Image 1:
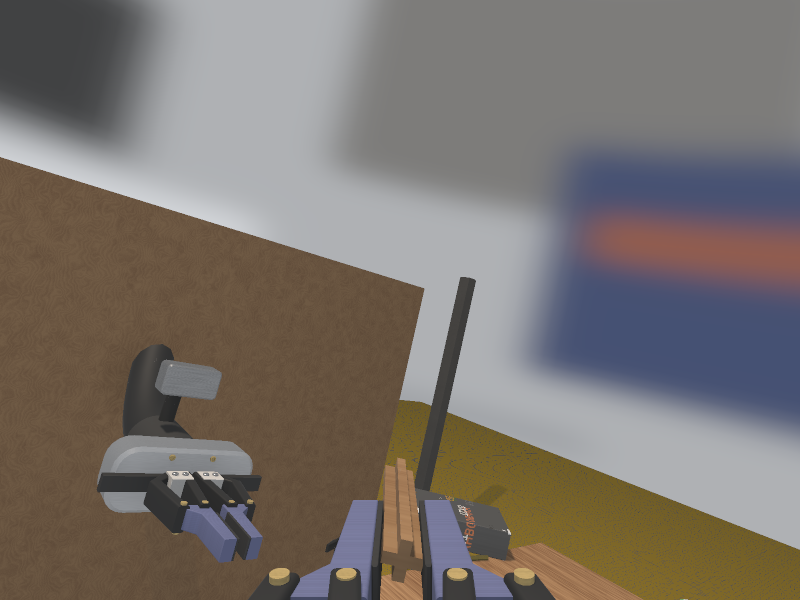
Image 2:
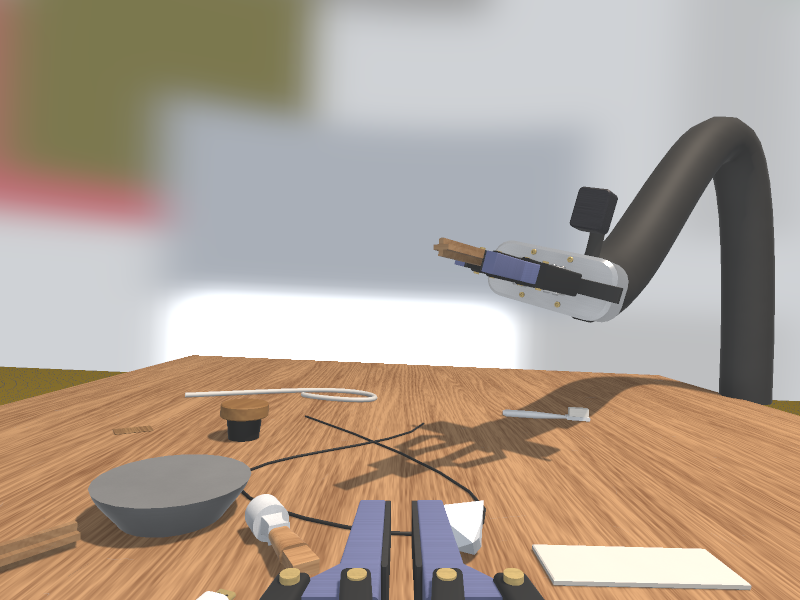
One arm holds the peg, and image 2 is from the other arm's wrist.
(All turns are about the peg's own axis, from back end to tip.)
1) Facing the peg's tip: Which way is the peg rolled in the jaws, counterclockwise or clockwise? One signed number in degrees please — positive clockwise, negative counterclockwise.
-13
